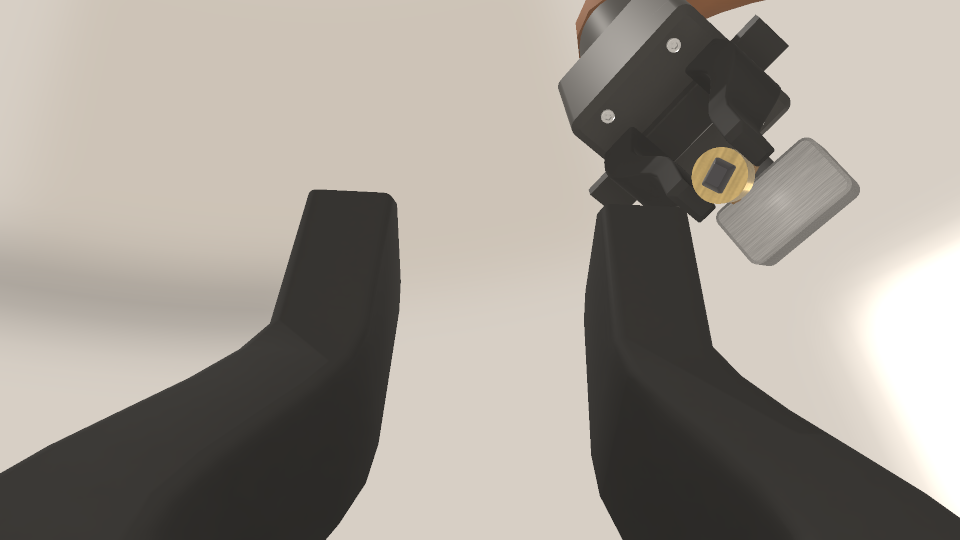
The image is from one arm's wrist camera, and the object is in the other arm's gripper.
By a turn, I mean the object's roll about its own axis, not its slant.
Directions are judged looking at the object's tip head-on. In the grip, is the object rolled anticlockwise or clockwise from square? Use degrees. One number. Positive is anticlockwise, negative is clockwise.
18
